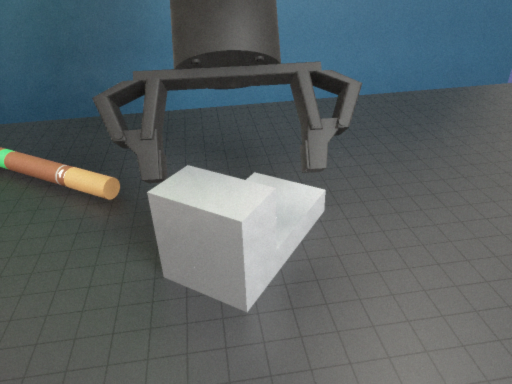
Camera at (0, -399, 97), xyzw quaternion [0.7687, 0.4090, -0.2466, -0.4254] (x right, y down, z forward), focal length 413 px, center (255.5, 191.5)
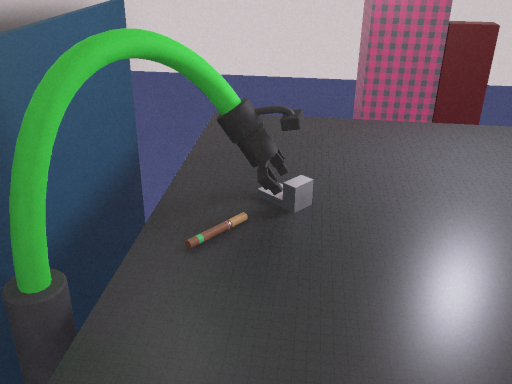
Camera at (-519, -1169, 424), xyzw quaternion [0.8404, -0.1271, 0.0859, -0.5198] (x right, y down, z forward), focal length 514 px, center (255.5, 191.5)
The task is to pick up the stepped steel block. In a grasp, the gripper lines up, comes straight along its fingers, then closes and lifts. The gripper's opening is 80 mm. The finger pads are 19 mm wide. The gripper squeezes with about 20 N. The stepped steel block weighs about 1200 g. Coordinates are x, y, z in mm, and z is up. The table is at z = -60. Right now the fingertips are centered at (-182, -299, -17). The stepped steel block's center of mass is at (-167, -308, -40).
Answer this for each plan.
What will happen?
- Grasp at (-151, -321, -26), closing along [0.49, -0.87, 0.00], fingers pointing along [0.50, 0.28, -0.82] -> It's held firmly, and lifts cleanly.
